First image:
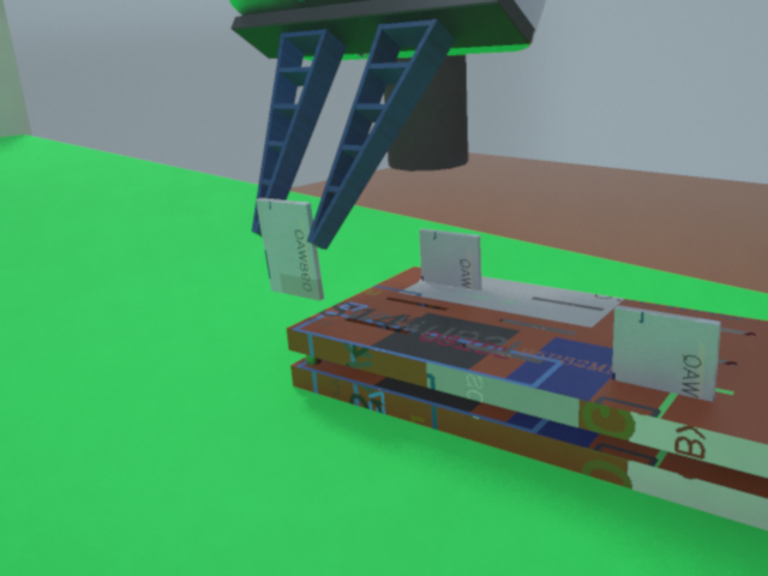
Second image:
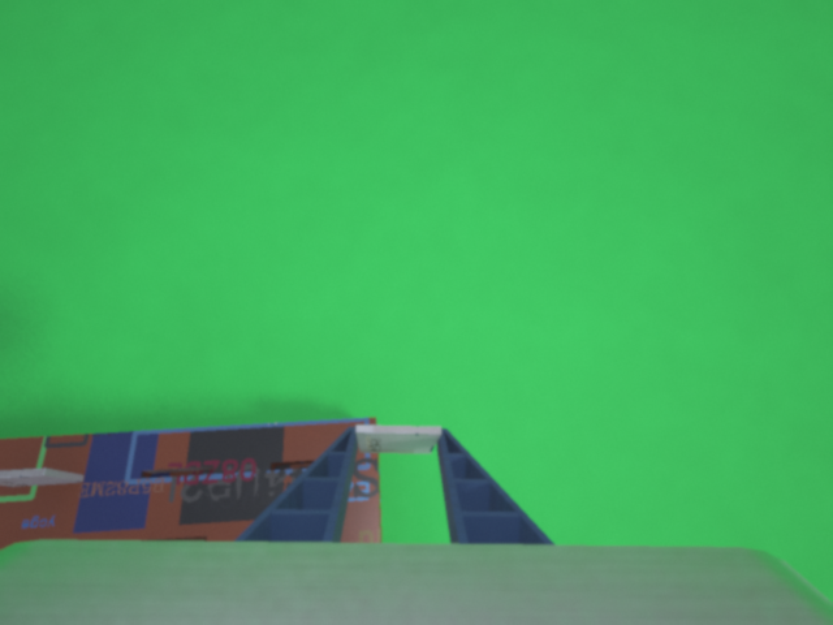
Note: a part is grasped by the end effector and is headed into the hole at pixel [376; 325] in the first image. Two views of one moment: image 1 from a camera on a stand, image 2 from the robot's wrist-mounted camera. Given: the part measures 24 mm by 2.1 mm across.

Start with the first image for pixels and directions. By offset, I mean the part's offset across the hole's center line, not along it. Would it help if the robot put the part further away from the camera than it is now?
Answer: No
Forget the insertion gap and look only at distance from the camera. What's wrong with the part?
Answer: Too far from the camera.
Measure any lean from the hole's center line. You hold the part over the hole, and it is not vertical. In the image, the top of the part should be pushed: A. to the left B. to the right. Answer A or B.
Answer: B
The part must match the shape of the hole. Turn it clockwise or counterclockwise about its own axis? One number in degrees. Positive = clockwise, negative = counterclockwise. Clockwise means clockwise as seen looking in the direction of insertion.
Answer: -4
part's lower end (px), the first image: [297, 295]
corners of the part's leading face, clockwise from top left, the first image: [271, 291], [275, 289], [324, 299], [319, 301]
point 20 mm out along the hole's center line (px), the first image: [372, 264]
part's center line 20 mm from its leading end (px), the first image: [288, 237]
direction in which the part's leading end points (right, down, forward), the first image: [0.11, 0.94, 0.32]
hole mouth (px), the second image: [306, 464]
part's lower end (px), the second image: [395, 450]
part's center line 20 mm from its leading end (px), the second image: [397, 438]
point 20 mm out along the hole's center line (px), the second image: [294, 456]
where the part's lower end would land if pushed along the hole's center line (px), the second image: [395, 452]
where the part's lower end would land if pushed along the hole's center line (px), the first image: [298, 311]
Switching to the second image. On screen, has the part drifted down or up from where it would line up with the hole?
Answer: Up
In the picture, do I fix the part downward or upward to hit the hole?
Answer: Fix it downward in the picture.
